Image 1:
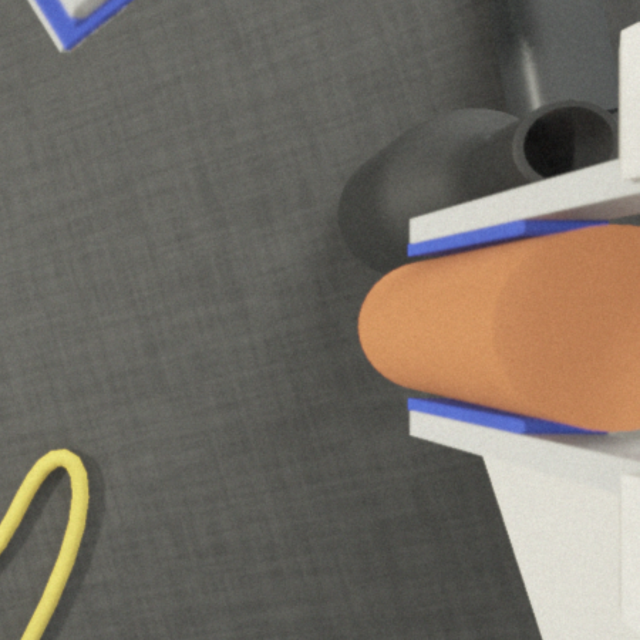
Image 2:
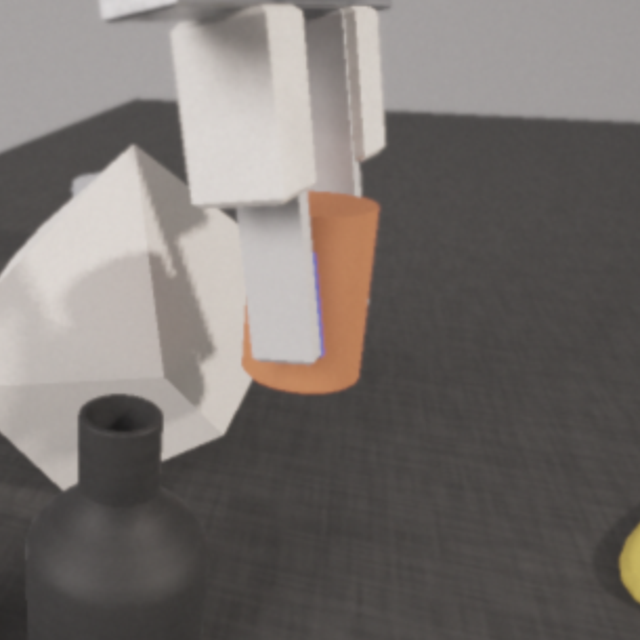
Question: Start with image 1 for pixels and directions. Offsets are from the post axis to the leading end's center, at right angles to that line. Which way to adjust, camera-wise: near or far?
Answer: Far.
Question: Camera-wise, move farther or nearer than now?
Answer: Farther
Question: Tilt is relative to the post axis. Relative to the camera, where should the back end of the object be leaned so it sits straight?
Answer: Toward the camera
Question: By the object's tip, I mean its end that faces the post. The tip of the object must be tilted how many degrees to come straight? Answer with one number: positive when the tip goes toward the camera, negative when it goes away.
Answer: -2°
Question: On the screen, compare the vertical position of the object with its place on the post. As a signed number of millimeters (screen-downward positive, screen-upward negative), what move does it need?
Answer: -23 mm
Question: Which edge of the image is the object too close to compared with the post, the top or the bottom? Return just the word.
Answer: bottom
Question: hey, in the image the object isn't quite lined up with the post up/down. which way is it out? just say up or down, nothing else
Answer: down
